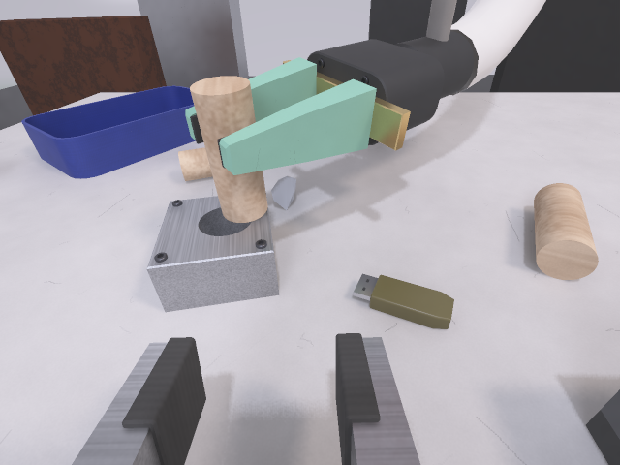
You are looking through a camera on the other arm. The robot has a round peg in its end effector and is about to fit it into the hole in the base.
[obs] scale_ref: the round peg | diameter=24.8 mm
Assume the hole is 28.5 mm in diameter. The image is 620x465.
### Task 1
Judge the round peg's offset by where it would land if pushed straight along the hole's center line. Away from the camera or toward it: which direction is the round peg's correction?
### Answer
Toward the camera.

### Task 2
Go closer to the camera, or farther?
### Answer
Closer.

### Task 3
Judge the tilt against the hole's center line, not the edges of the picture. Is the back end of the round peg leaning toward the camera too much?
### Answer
Yes

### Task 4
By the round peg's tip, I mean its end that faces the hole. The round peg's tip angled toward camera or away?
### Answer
away

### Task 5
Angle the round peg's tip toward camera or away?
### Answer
toward

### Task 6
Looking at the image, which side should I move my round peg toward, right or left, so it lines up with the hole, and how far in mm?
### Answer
Left, 11 mm

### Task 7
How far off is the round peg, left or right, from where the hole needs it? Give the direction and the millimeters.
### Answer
11 mm right

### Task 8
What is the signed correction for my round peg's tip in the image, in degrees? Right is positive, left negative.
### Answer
-2°
